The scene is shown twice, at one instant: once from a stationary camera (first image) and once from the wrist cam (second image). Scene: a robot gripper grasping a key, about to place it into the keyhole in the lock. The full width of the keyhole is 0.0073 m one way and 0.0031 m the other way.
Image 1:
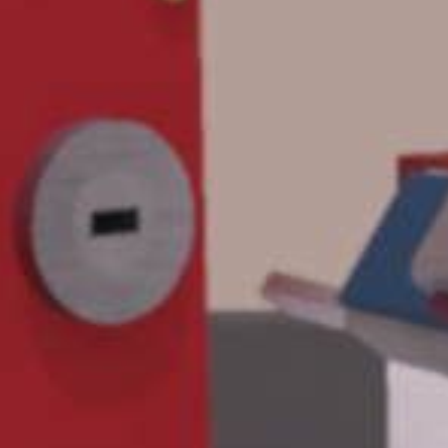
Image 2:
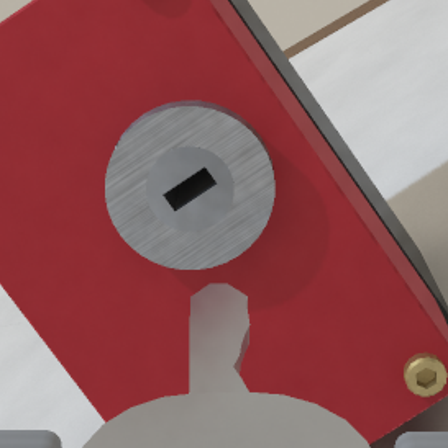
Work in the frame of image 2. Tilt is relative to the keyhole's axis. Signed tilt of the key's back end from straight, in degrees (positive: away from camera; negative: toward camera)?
+6.1°

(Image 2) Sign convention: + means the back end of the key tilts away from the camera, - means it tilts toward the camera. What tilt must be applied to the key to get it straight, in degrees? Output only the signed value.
-6.1

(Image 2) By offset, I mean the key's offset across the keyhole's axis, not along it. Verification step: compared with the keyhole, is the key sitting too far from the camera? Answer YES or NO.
YES

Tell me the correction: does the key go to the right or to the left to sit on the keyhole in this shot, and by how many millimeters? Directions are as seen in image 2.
To the left, 4.8 millimeters

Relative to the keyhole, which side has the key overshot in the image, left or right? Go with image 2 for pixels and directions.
Right

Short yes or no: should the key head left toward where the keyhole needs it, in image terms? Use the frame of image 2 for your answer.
Yes

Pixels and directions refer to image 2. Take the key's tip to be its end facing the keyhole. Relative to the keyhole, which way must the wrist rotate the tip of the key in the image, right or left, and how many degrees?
Right, 2.8 degrees

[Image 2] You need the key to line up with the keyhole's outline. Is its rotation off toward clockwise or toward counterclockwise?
It's off toward clockwise.

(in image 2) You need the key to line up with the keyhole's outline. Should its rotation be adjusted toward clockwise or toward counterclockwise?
It should be adjusted toward counterclockwise.
